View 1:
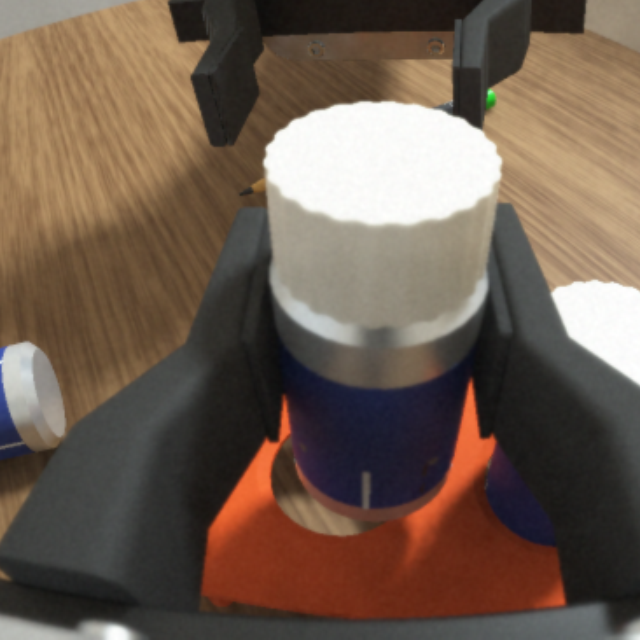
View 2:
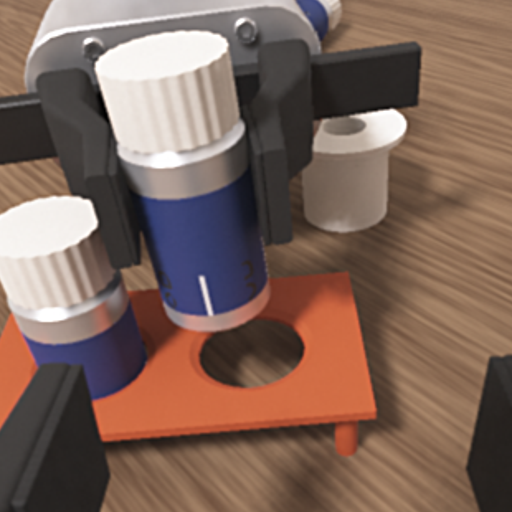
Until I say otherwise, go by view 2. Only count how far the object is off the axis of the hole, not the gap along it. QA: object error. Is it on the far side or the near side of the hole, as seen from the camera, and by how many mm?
Far side, 4.5 mm
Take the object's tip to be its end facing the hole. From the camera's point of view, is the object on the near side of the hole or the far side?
The far side.
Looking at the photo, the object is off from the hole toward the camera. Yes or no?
No
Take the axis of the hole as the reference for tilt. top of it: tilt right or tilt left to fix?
right
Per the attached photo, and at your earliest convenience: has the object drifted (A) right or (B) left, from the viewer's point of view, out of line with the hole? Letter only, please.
B
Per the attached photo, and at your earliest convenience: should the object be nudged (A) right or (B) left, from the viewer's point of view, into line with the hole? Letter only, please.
A
